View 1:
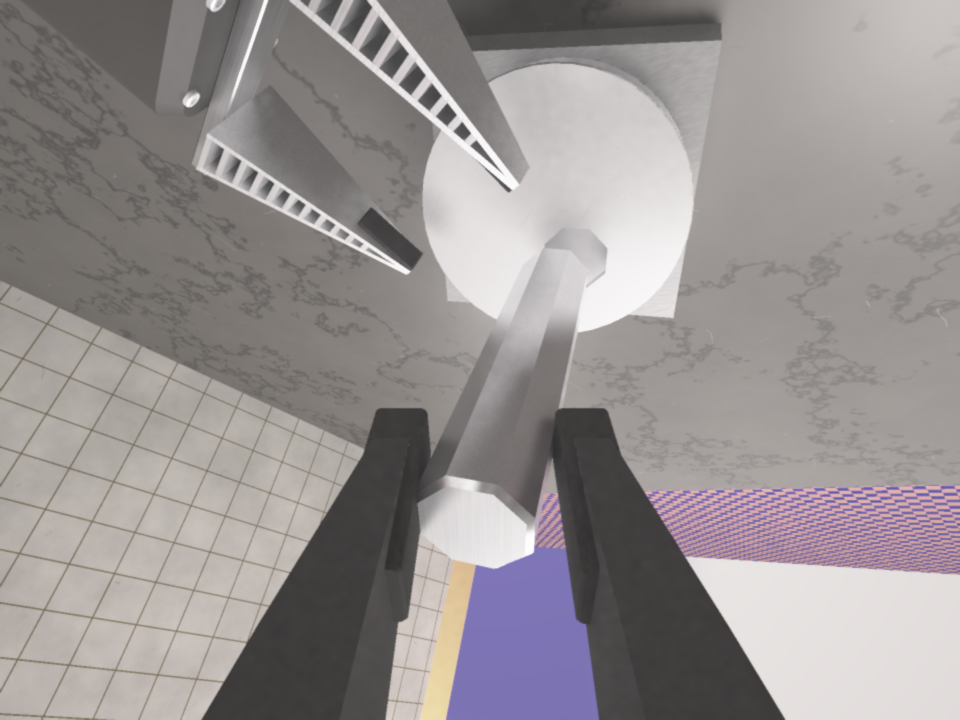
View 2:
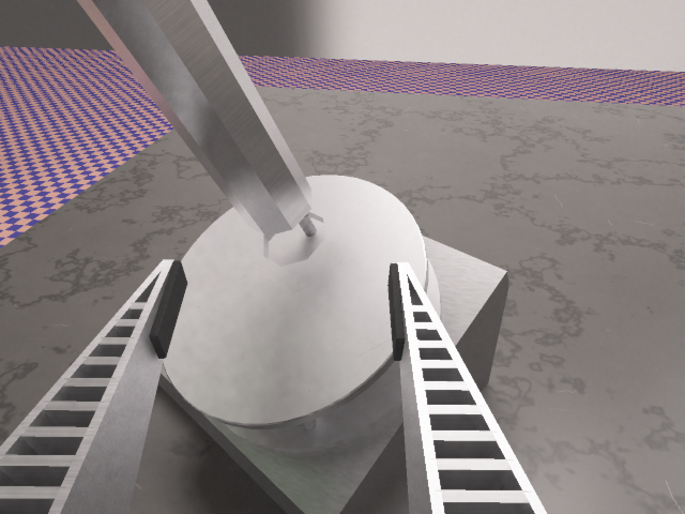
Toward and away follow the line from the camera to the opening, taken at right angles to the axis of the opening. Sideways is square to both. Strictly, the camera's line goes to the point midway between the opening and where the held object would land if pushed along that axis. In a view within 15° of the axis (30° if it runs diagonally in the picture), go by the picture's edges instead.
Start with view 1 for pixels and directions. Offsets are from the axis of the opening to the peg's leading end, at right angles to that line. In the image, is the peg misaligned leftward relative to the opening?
Yes

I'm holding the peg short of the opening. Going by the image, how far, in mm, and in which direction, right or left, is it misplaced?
5 mm, left

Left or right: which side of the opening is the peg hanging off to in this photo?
left

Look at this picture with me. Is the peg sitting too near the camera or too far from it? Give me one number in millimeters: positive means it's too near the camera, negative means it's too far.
-1 mm

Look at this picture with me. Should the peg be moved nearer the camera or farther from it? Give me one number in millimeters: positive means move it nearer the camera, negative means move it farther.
+1 mm

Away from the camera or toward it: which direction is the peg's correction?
Toward the camera.
